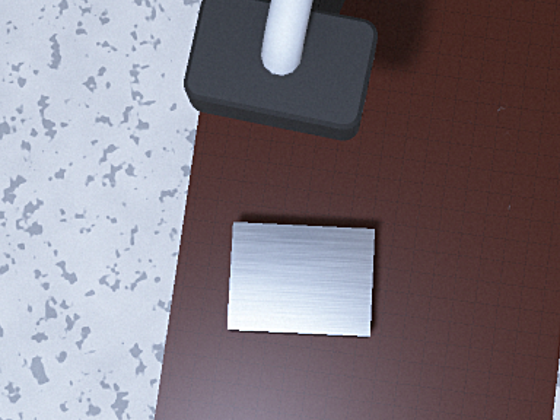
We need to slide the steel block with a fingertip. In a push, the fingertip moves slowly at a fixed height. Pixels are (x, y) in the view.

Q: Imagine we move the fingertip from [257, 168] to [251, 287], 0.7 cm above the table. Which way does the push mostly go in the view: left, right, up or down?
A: down

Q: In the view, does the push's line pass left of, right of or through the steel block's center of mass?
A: Left of it

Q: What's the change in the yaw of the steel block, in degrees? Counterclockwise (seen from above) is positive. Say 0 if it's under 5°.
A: 32
